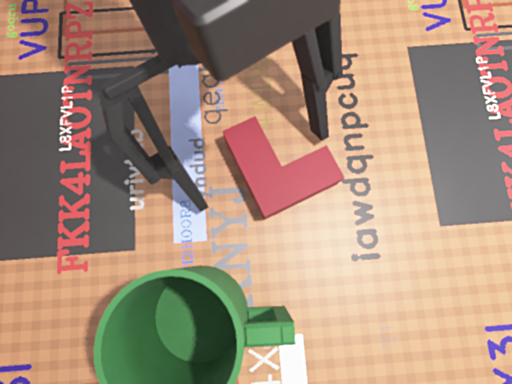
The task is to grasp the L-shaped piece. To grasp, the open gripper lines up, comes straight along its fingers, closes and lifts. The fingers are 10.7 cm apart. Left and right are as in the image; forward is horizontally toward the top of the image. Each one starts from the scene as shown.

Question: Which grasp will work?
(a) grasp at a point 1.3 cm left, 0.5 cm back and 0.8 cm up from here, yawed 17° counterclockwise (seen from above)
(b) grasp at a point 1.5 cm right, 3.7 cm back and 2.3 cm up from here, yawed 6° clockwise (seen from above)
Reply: (a)

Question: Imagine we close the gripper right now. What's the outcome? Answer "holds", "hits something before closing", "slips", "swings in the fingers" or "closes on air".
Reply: holds

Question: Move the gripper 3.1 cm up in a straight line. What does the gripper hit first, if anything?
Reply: Nothing
